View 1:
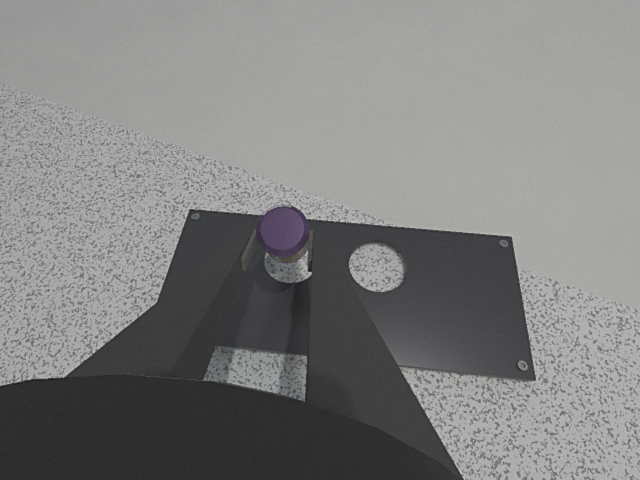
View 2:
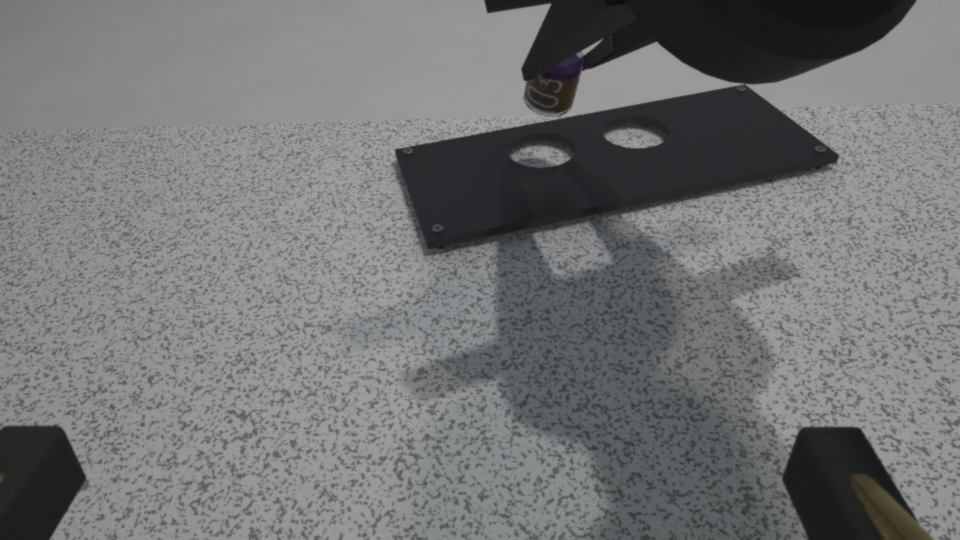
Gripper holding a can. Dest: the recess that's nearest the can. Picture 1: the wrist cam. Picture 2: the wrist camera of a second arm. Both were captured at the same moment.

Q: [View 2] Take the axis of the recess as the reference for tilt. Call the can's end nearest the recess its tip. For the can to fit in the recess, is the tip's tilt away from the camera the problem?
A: Yes

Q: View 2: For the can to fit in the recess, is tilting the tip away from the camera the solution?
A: No

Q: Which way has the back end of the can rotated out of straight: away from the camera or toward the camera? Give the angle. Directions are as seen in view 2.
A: Toward the camera, 15°

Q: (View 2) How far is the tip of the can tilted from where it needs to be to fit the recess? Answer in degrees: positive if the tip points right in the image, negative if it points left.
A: -9°

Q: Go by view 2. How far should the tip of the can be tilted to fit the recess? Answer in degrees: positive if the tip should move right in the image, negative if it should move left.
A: +9°

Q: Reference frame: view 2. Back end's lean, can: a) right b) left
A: a

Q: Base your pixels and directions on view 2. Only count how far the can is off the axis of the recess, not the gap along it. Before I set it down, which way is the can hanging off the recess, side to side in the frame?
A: Right

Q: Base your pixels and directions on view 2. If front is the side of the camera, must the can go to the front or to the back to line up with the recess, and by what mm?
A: To the back, 4.4 mm.

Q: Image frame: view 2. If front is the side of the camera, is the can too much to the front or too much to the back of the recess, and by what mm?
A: Too much to the front, 4.4 mm.

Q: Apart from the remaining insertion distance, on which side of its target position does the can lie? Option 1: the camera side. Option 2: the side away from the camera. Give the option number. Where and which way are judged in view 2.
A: 1
